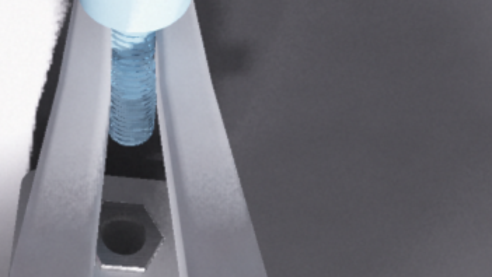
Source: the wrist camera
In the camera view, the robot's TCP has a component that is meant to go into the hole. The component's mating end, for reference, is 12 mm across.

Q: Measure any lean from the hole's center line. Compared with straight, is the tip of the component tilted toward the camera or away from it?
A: The tip is tilted 7° away from the camera.
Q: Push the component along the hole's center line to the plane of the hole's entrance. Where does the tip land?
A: [111, 202]
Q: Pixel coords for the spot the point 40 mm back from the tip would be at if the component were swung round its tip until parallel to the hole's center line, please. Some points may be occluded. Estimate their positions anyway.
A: [159, 7]
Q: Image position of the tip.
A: [130, 126]
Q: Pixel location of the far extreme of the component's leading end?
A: [135, 107]
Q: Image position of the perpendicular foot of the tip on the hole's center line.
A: [144, 158]
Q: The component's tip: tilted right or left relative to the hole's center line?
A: right
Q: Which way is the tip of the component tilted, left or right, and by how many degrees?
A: Right, 7 degrees
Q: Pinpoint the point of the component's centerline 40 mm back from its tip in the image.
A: [133, 18]
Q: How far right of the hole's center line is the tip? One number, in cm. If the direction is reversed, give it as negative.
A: -0.5
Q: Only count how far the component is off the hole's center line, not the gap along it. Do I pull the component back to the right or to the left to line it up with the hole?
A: right
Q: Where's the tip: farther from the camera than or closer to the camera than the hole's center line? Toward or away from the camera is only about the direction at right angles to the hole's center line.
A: farther
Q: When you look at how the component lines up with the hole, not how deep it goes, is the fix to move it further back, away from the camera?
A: No
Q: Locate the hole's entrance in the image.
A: [123, 233]
